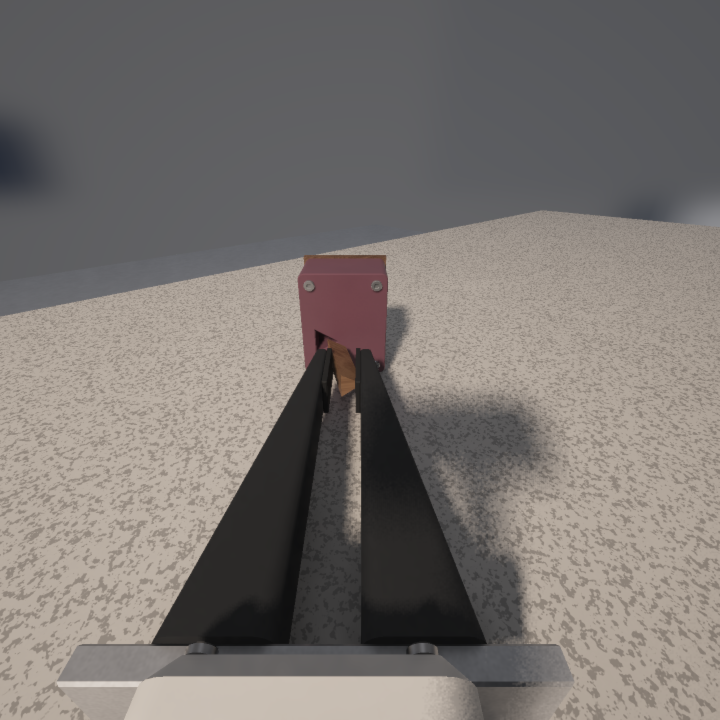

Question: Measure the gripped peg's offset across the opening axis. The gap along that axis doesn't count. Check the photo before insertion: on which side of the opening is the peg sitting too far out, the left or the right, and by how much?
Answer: The right, 6 mm
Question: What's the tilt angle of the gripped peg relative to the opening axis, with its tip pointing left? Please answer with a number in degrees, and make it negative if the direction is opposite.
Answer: 13
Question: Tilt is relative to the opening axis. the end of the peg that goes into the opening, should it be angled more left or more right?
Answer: right
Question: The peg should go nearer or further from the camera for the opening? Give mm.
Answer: Further, 1 mm.
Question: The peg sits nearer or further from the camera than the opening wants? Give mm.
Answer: Nearer, 1 mm.
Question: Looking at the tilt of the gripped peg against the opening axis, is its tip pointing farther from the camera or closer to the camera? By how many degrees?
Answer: farther, 4°
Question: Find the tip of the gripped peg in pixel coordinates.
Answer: x=333, y=347
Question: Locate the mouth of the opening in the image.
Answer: x=323, y=341
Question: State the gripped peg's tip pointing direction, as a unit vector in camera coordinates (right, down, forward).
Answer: [-0.23, -0.46, 0.86]
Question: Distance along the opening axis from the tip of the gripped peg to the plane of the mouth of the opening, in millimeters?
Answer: 7 mm
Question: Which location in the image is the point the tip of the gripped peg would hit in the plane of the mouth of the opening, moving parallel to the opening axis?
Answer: x=334, y=341
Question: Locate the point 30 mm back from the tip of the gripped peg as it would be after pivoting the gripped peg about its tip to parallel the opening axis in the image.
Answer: x=329, y=379
